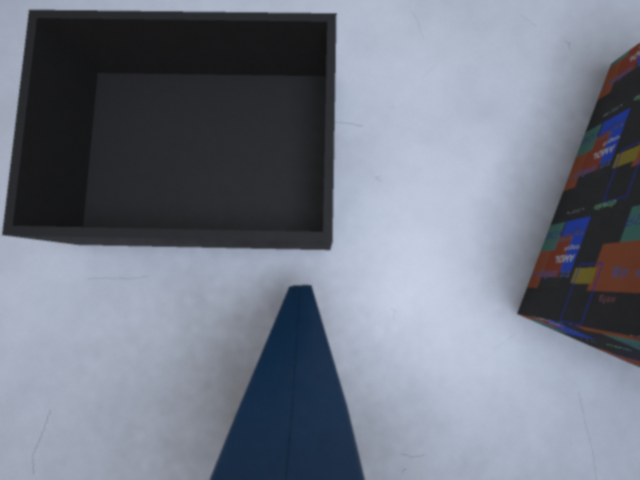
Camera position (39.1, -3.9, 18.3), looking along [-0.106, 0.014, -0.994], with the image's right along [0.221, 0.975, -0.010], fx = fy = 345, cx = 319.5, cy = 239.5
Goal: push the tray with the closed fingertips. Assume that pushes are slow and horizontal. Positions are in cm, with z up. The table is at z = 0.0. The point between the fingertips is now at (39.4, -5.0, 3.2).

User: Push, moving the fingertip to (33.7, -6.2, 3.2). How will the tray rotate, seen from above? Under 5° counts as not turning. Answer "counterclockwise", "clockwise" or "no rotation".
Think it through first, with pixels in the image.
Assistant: The push goes from (301, 290) to (249, 171).
In the image, it goes mostly up.
The center of mass is at (198, 146). Projected to the push's height, it's at (185, 132).
The push's line passes right of the center of mass.
Pushing up, right of the center of mass, turns it counterclockwise.
Answer: counterclockwise

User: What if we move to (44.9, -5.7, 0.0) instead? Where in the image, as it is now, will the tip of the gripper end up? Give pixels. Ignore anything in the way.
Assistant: (314, 397)

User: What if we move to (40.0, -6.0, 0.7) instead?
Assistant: (288, 304)
